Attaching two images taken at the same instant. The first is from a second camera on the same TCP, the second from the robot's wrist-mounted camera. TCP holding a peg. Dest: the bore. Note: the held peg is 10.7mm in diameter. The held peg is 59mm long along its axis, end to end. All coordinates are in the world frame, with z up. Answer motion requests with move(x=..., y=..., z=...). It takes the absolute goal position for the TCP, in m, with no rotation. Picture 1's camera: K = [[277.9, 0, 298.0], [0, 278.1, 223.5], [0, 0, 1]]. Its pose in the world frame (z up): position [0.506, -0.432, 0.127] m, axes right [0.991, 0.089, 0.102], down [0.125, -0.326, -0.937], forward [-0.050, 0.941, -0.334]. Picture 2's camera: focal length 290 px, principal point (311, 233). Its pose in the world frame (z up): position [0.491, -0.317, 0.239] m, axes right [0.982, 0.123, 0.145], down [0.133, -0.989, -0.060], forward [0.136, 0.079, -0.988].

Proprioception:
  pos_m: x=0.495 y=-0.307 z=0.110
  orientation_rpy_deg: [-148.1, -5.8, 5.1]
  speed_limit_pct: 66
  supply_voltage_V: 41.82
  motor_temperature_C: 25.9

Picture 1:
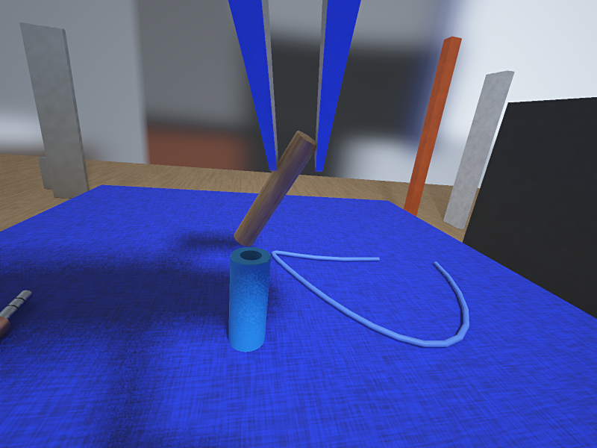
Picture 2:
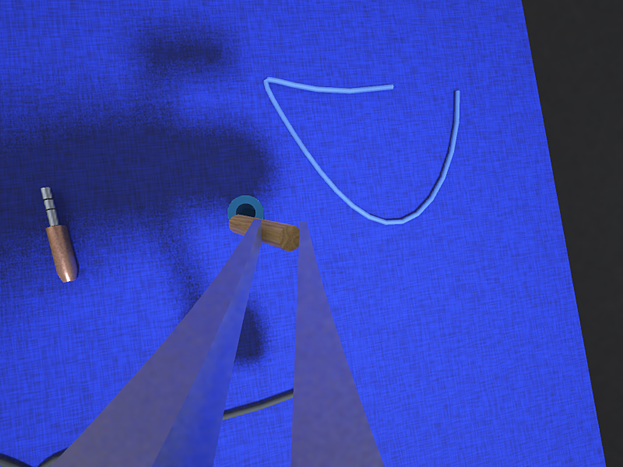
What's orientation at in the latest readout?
[-148.1, -5.8, 5.1]
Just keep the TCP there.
move(x=0.495, y=-0.307, z=0.110)
